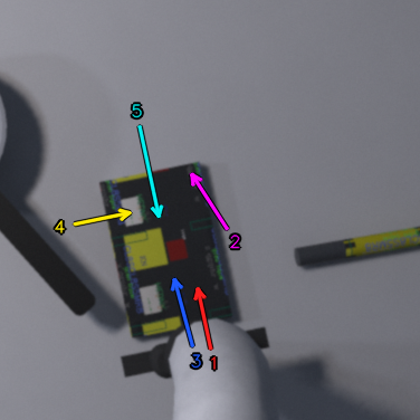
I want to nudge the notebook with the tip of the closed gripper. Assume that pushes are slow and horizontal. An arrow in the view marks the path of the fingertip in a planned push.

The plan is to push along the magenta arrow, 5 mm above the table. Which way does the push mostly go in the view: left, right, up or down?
up

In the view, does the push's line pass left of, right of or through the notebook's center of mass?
Right of it

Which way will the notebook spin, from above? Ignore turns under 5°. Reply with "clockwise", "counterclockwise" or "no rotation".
counterclockwise
